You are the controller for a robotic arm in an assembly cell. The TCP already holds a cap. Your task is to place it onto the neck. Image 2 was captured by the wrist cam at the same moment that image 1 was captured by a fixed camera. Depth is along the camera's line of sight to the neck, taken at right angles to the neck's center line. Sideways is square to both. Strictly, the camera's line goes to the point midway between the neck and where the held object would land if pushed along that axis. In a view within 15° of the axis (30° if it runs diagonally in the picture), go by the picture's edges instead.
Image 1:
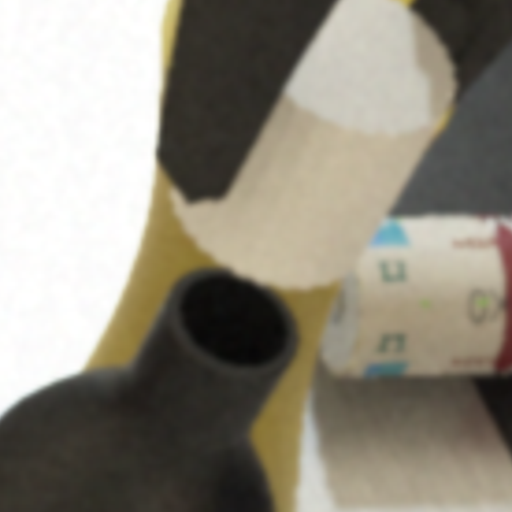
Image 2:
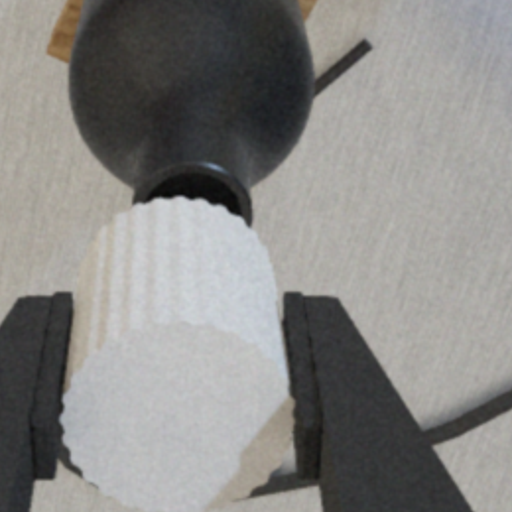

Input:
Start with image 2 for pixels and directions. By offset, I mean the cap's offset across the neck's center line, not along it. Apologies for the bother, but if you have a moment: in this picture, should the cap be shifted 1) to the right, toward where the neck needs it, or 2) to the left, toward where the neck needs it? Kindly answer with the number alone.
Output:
1

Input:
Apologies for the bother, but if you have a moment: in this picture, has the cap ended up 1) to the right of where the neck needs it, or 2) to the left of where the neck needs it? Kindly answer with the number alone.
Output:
2

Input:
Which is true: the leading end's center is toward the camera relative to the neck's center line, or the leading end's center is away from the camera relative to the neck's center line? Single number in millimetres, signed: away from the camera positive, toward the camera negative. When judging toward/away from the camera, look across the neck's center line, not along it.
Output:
-2.2

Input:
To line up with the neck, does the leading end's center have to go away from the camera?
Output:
Yes

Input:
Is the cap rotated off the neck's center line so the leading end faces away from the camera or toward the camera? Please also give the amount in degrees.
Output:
2° away

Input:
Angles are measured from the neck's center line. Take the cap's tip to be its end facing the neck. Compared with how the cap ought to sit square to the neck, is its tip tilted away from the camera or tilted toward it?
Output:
Away from the camera

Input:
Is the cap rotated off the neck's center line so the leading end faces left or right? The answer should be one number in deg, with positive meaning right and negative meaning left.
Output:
-1

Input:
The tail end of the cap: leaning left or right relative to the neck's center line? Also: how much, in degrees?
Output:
1° right
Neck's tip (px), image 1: [233, 320]
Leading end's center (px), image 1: [268, 208]
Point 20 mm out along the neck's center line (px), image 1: [291, 219]
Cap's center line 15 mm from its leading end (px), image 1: [314, 121]
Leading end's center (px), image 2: [176, 284]
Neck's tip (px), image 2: [192, 216]
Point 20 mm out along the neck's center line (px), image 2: [192, 298]
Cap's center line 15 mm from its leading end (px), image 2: [177, 356]
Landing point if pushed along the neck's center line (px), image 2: [177, 203]
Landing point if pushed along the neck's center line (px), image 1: [211, 311]

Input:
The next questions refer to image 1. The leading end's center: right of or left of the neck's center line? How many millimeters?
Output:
2.9 mm left

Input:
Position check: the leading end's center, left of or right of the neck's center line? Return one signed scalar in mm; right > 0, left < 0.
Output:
-2.9

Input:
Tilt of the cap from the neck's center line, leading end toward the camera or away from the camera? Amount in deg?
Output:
2° toward
